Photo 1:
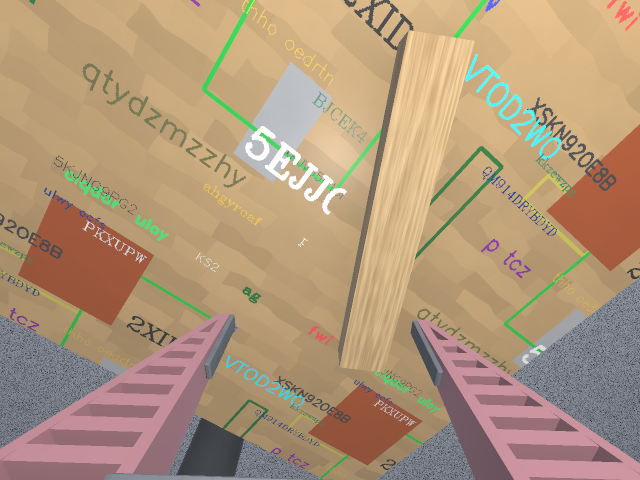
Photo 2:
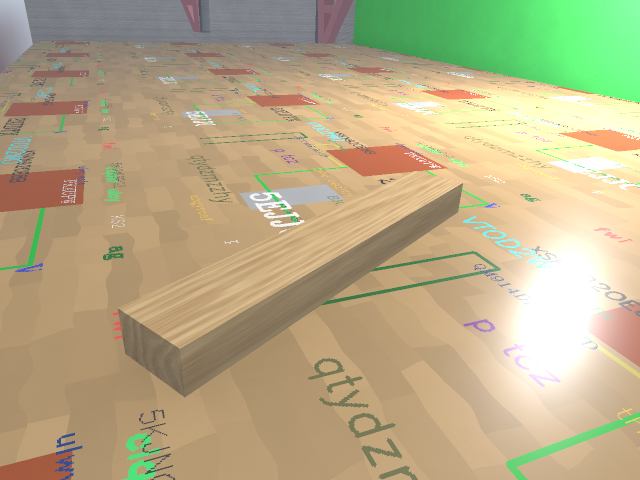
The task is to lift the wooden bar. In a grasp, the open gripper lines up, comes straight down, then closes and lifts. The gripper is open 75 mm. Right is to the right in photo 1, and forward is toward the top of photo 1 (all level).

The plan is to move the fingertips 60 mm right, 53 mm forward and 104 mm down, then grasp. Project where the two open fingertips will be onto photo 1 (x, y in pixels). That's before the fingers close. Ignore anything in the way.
[354, 168] and [460, 171]

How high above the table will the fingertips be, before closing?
20 mm

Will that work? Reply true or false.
true
